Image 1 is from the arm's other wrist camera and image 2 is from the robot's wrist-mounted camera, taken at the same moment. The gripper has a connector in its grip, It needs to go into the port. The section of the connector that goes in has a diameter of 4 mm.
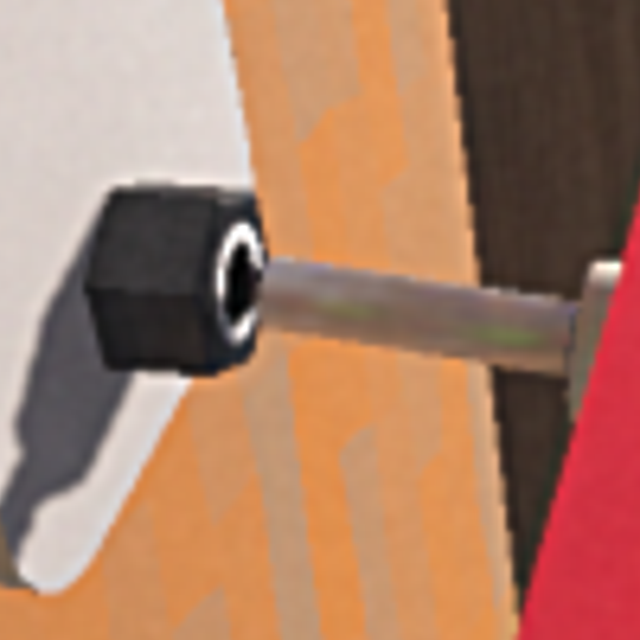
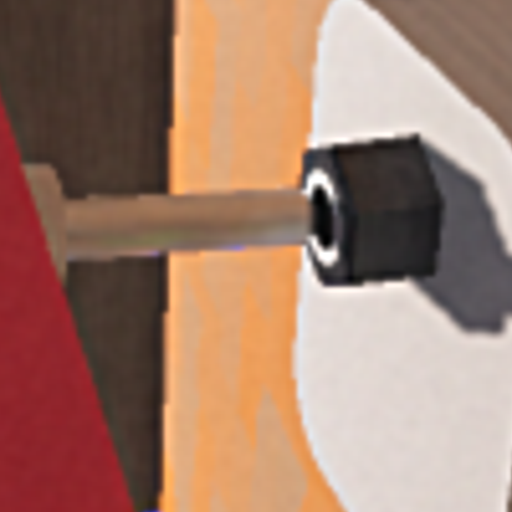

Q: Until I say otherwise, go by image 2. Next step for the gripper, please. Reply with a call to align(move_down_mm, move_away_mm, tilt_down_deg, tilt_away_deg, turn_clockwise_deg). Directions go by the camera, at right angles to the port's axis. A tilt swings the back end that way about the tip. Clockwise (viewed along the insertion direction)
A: align(0.2, 0.2, 3, 3, 0)
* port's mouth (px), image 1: (238, 283)
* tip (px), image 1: (259, 290)
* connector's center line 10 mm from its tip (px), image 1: (439, 318)
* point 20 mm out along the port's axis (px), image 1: (602, 313)
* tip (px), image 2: (307, 216)
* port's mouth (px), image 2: (322, 217)
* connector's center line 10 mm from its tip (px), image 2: (166, 224)
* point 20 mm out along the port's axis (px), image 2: (36, 252)
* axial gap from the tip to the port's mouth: 1.2 mm
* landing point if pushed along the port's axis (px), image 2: (323, 214)
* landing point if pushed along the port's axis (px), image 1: (238, 288)
